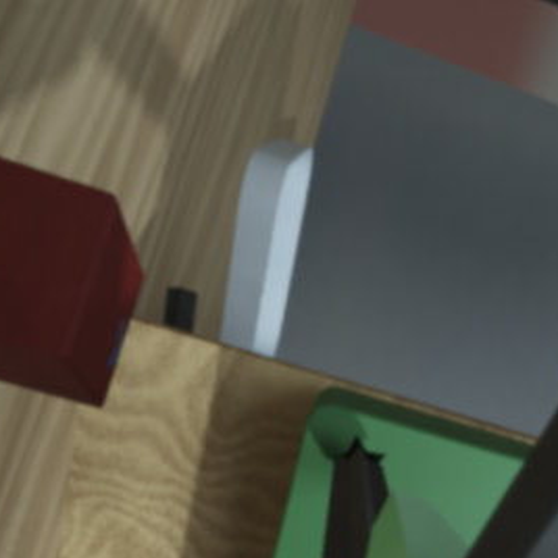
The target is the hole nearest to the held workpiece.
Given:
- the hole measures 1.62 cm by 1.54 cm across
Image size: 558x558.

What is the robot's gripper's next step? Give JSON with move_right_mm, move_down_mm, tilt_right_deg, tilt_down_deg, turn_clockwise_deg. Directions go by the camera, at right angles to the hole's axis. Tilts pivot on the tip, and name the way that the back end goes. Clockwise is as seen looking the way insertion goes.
{"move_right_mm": 0.1, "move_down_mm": 0.0, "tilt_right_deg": 0, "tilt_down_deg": 2, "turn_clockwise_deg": -8}
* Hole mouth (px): (357, 465)
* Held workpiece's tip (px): (357, 470)
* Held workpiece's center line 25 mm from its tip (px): (358, 492)
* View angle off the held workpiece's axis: 12°
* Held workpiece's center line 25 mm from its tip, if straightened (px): (358, 496)
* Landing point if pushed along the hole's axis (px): (357, 464)
